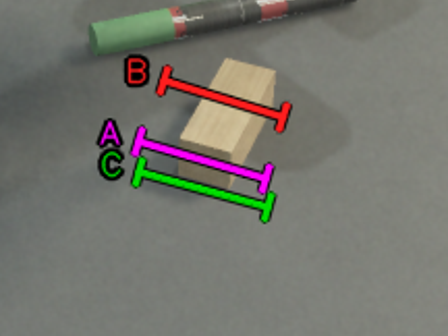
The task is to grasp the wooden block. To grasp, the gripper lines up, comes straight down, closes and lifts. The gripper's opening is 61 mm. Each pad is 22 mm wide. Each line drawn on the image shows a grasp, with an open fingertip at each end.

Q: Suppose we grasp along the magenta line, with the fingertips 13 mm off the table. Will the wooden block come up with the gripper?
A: Yes.
